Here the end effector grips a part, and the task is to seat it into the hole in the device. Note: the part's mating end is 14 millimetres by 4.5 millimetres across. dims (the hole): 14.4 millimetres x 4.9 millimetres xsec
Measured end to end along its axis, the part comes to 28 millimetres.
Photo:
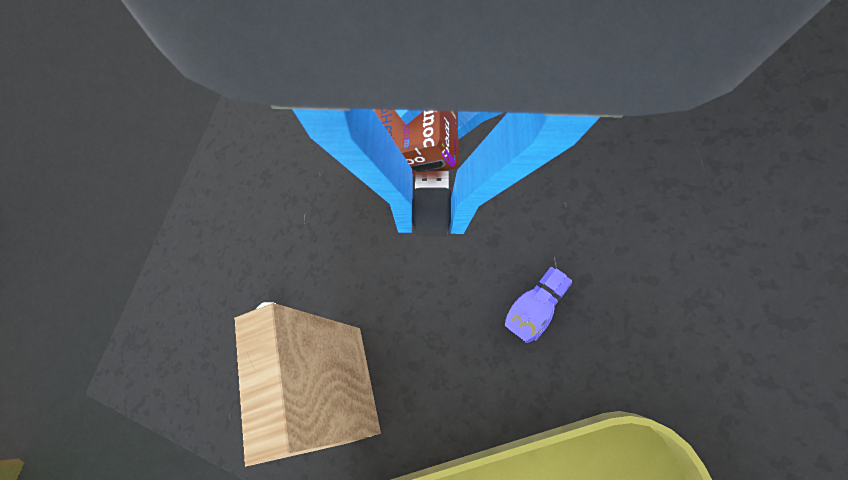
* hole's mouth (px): (427, 166)
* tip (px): (432, 173)
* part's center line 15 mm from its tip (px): (431, 205)
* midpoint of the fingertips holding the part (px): (431, 217)
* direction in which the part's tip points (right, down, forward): [0.02, -0.94, 0.33]
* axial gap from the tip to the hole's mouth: 2.5 mm
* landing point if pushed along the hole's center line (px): (432, 168)

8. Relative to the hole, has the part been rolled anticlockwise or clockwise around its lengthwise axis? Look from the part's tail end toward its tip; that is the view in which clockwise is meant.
clockwise

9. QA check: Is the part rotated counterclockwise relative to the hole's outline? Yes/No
No

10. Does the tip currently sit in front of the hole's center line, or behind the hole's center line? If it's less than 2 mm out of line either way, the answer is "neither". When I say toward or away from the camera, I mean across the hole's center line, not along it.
neither

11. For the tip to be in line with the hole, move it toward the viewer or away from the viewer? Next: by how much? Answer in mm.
1.2 mm toward

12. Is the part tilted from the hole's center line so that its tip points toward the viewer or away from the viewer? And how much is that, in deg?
0 degrees
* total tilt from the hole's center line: 0 degrees
